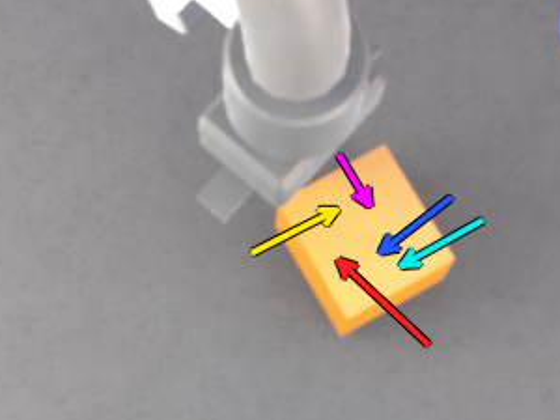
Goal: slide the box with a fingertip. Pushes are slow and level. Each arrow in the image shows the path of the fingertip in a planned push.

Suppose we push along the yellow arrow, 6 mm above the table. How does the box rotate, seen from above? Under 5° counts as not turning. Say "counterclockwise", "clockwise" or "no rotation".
clockwise
